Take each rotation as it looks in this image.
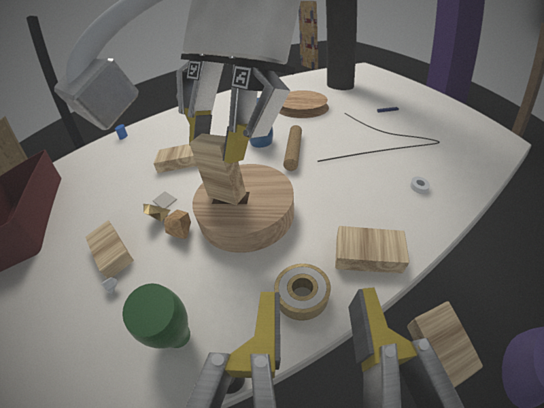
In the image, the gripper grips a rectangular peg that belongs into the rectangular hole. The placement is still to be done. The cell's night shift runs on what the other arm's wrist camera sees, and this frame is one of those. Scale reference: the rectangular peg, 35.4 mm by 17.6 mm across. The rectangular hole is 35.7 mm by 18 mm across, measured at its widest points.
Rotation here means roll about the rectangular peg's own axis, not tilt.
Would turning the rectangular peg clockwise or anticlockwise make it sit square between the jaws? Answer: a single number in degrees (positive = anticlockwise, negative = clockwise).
-9
